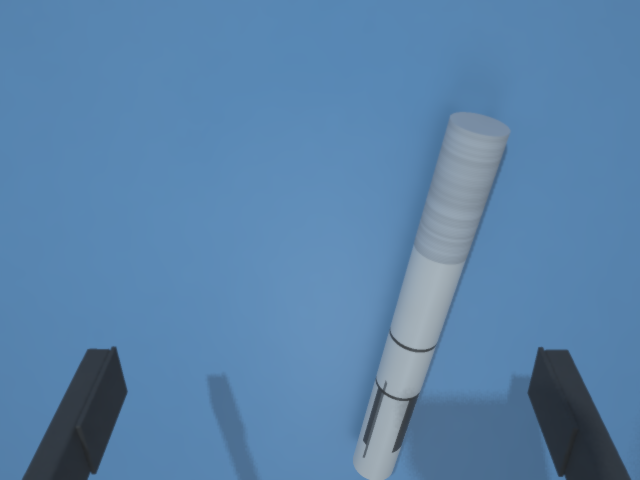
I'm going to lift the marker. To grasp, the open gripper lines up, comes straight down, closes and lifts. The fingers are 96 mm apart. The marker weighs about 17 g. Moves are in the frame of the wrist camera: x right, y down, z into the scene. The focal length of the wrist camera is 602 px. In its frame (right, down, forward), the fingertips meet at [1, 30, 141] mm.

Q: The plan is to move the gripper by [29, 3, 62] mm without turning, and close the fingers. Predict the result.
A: It's held firmly, and lifts cleanly.

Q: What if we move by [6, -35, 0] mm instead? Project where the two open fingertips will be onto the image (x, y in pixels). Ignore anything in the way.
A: [147, 222] and [557, 221]

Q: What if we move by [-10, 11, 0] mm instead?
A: [79, 417] and [489, 419]

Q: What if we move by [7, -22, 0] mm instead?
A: [153, 277] and [563, 277]

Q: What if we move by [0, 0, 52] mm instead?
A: [175, 334] and [475, 335]

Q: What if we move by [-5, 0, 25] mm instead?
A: [132, 350] and [481, 350]

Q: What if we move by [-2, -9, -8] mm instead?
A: [101, 337] and [536, 337]
